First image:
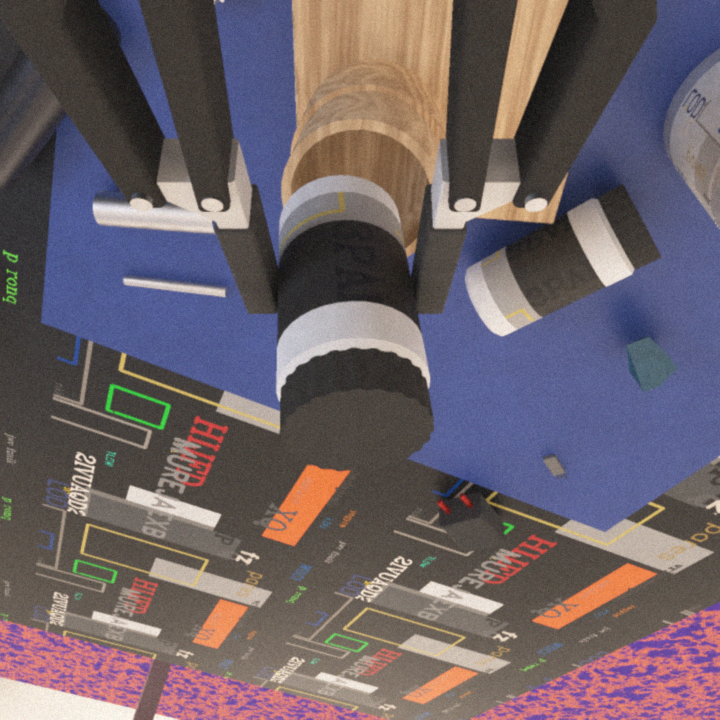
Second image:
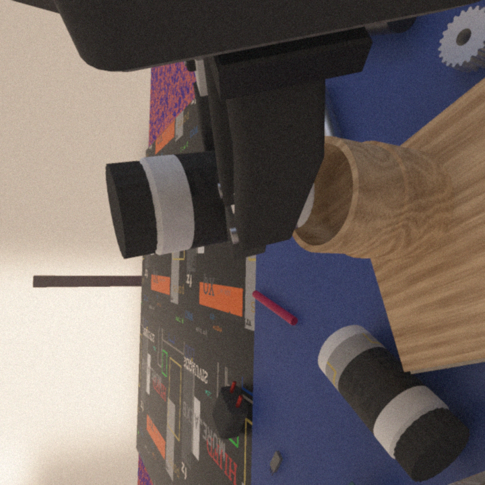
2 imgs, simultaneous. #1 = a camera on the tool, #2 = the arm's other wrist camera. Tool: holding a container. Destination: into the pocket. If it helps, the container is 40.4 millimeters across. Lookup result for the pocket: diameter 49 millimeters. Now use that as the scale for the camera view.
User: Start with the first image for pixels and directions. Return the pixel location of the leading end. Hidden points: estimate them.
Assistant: [339, 224]

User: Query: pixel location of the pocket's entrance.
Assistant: [360, 200]

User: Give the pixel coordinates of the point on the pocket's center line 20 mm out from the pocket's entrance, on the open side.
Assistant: [354, 229]

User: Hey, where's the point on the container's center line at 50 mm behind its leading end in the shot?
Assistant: [349, 334]

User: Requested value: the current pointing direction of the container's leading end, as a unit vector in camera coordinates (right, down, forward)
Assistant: [-0.08, -0.78, 0.63]

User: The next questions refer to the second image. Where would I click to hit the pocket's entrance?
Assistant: [317, 194]

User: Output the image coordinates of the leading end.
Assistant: [292, 186]

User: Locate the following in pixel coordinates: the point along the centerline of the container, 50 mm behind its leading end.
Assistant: [193, 200]

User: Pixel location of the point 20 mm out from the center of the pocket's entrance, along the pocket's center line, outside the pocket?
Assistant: [282, 190]

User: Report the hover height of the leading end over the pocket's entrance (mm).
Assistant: 10.4 mm

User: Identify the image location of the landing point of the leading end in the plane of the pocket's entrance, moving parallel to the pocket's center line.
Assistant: [309, 188]

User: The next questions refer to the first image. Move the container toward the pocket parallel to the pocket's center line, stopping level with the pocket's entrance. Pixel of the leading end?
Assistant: [343, 209]

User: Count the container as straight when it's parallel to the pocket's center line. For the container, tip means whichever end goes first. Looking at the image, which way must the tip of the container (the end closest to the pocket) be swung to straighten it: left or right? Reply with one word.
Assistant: right

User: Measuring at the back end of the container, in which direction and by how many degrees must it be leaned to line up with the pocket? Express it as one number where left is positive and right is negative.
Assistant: +11.6°

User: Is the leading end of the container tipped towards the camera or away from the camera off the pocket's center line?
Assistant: Towards

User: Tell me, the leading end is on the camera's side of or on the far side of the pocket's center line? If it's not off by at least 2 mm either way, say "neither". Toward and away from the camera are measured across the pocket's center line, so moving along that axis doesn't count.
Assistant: Far side

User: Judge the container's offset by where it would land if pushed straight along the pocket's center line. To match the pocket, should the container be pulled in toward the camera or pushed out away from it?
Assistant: Pulled in

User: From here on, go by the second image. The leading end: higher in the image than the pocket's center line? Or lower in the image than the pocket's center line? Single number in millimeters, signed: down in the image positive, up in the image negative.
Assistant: -2.7

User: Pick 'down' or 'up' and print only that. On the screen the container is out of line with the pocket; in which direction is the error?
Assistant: up

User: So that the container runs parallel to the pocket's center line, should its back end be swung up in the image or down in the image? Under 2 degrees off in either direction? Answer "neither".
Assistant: Up
